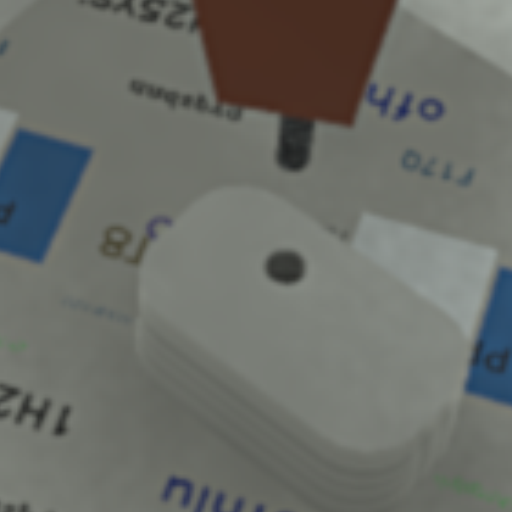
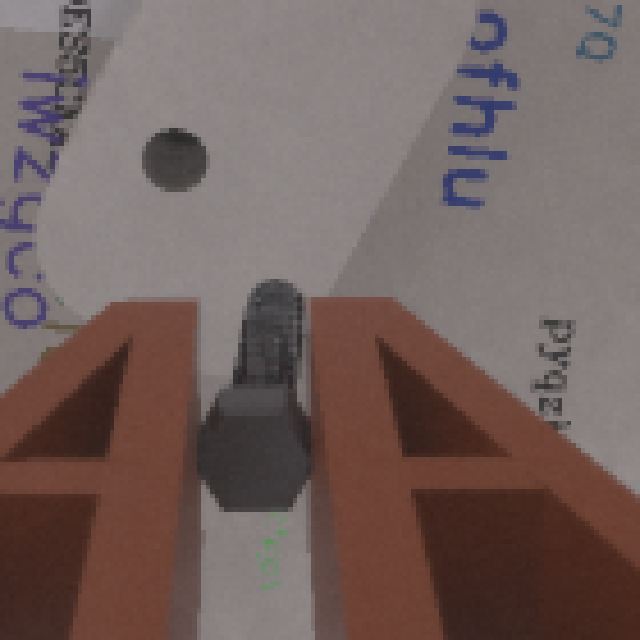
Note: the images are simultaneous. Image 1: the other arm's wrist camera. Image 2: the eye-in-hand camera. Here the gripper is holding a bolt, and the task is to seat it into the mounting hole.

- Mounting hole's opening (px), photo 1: (285, 267)
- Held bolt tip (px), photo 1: (292, 159)
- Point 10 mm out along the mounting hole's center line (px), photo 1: (290, 224)
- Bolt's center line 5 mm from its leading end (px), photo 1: (296, 132)
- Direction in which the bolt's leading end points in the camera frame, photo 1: [0.02, 0.59, 0.81]
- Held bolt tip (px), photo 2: (275, 306)
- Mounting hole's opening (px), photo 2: (174, 160)
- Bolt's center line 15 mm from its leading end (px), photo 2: (263, 393)
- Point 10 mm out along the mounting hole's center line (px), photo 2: (167, 195)
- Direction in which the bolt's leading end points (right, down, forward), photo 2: [0.07, -0.21, 0.98]
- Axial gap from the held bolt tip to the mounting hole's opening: 35.5 mm
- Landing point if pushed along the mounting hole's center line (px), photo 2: (279, 159)
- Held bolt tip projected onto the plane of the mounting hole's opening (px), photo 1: (273, 320)
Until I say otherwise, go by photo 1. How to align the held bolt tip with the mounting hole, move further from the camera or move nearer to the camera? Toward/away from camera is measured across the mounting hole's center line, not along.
Further
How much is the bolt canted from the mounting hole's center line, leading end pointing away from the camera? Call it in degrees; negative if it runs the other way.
-2
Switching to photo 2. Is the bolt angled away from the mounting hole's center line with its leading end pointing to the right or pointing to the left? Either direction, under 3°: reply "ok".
ok
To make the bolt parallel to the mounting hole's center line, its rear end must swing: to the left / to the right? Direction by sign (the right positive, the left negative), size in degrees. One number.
+2
